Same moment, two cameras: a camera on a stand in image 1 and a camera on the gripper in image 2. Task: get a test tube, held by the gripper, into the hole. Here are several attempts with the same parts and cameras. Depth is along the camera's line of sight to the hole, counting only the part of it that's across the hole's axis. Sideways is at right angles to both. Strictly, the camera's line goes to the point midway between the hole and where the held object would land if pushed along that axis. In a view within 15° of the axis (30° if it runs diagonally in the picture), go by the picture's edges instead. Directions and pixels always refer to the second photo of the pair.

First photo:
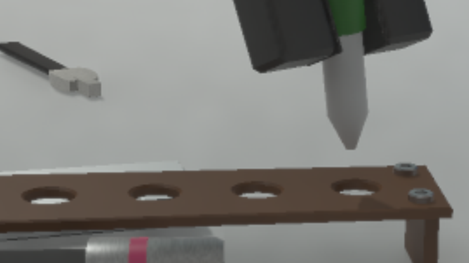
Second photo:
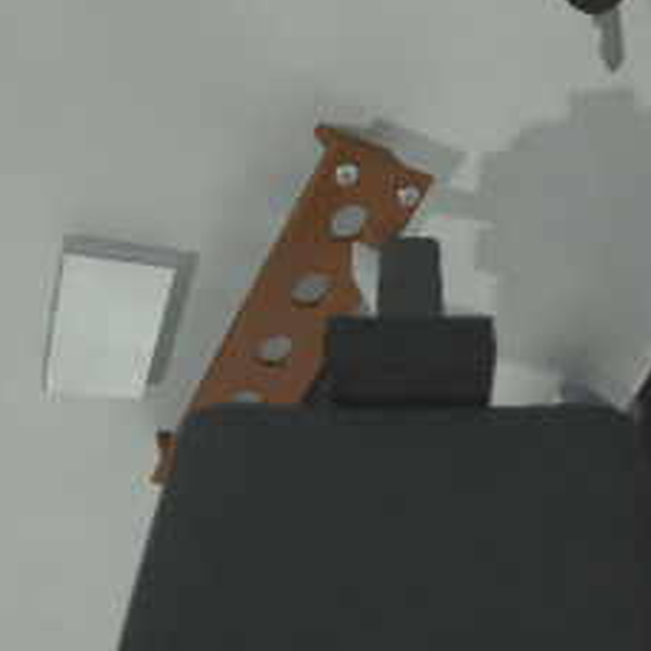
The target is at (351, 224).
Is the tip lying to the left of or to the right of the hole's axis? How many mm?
1.6 mm left
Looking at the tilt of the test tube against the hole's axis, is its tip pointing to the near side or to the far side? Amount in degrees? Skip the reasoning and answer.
6.5° to the near side
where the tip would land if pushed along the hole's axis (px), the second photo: (344, 226)

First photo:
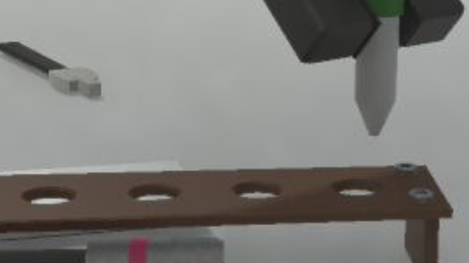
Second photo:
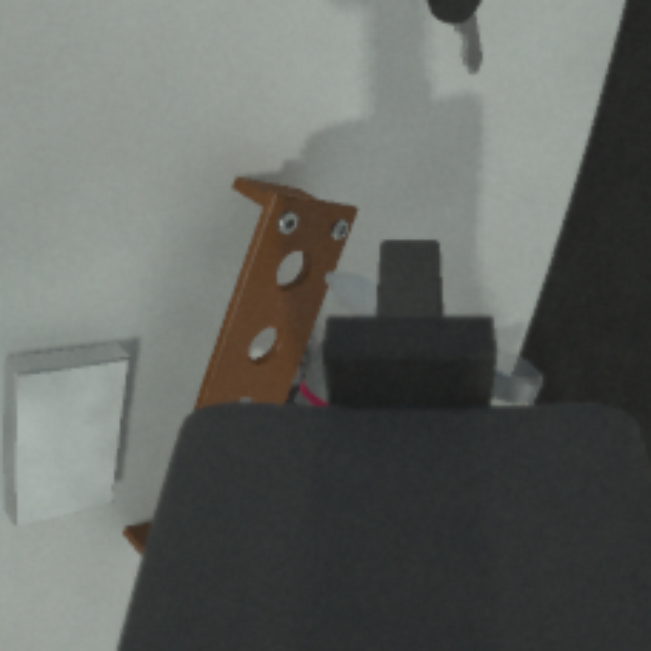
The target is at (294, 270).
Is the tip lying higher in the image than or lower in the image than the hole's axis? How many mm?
3.0 mm higher
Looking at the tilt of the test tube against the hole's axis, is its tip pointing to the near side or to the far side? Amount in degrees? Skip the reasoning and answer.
0.0°
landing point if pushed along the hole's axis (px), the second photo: (296, 256)

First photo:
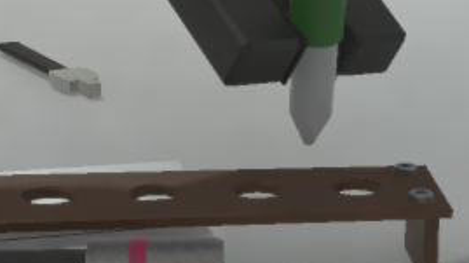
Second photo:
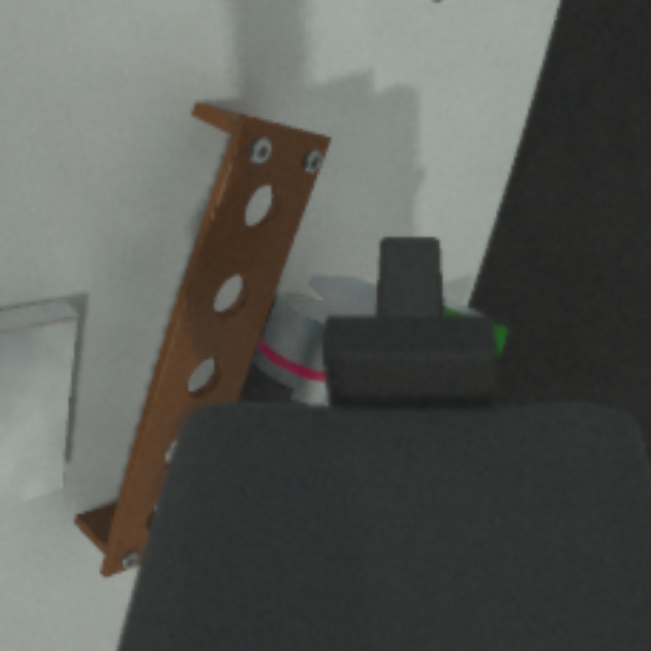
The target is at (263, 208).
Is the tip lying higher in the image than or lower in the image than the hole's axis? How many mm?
8.1 mm lower
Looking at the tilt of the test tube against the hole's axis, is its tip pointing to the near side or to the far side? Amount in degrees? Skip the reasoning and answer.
19.2° to the near side
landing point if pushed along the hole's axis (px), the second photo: (268, 255)

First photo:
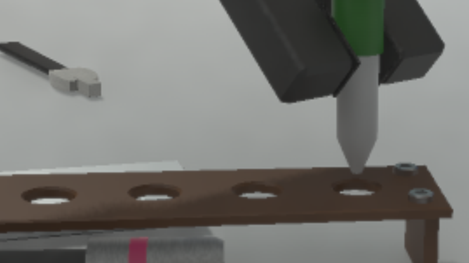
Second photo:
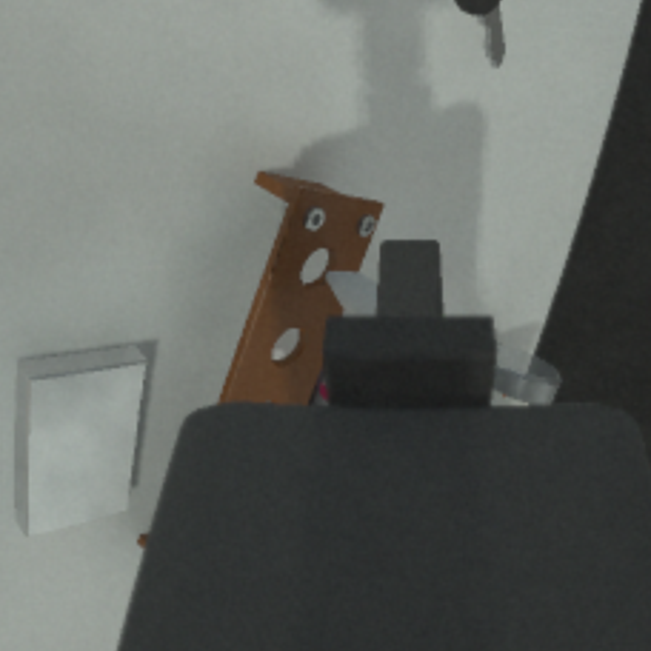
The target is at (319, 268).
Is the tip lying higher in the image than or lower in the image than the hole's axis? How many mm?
0.0 mm
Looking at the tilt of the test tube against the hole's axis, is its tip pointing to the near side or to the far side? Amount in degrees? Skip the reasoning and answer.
0.0°
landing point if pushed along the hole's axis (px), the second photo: (319, 268)

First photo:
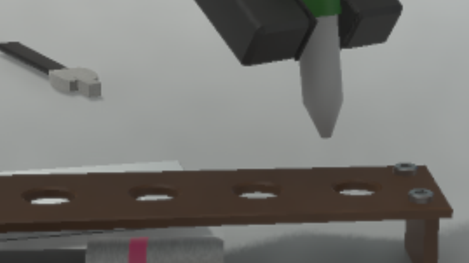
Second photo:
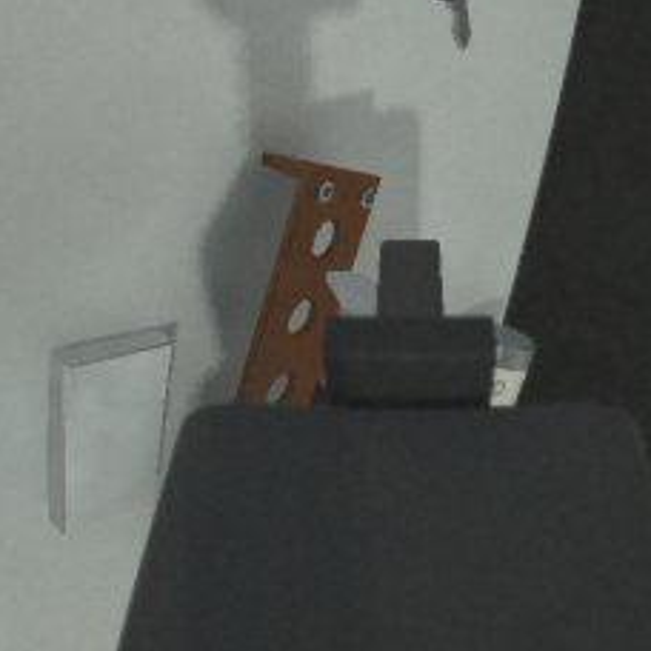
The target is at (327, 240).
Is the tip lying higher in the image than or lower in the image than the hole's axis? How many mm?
6.9 mm lower
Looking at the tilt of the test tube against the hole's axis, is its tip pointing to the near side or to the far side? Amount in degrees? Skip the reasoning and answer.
4.9° to the far side
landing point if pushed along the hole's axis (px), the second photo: (300, 261)

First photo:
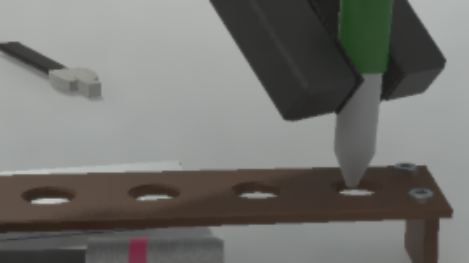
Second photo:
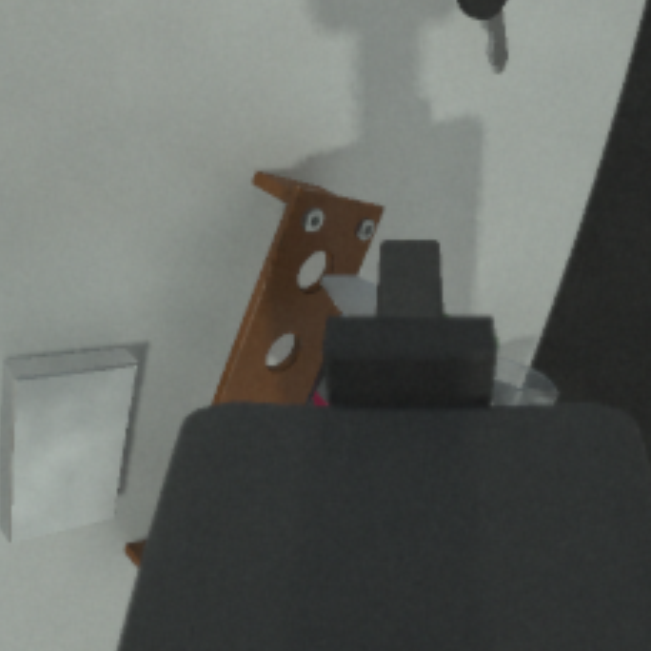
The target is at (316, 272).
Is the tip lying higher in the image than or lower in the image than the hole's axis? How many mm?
0.6 mm lower
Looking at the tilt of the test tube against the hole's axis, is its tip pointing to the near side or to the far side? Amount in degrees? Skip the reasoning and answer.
2.6° to the near side
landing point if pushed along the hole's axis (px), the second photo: (320, 278)
